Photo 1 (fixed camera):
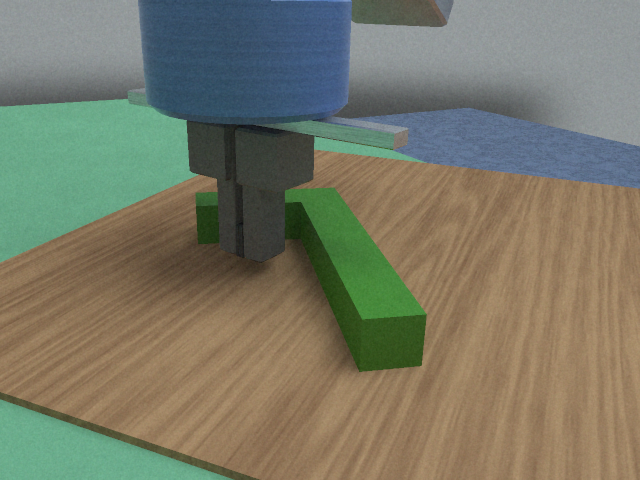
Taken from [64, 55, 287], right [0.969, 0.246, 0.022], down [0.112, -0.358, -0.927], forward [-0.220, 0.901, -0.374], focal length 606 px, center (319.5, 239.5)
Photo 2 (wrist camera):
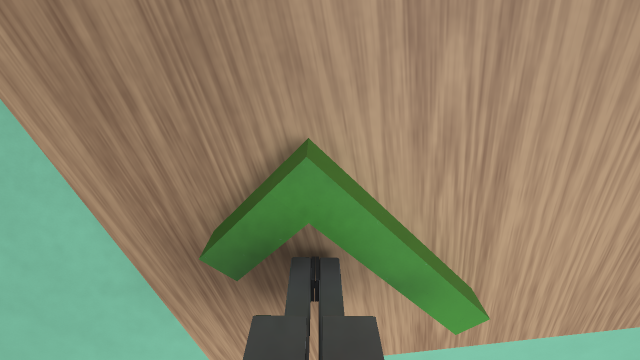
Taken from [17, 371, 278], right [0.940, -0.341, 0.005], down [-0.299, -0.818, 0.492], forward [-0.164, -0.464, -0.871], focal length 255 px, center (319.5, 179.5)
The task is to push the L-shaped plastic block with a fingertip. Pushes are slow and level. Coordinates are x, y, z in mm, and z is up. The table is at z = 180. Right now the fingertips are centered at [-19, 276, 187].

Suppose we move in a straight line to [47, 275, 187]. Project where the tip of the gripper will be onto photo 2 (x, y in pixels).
[448, 234]

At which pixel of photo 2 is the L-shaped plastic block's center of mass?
[358, 245]

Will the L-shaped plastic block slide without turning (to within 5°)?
No

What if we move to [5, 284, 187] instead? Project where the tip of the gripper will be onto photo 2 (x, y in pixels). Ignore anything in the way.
[357, 243]
